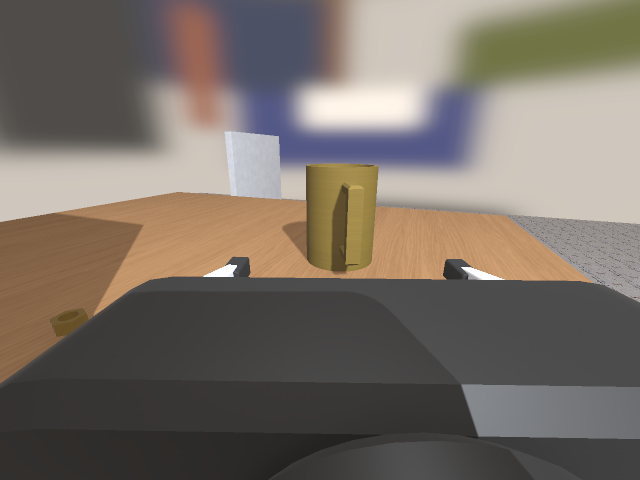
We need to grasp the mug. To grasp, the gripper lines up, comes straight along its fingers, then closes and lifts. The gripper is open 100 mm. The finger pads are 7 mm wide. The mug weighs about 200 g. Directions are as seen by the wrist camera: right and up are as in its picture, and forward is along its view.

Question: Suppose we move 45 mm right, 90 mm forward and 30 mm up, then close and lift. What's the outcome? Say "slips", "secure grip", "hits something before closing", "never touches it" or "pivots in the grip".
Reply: secure grip
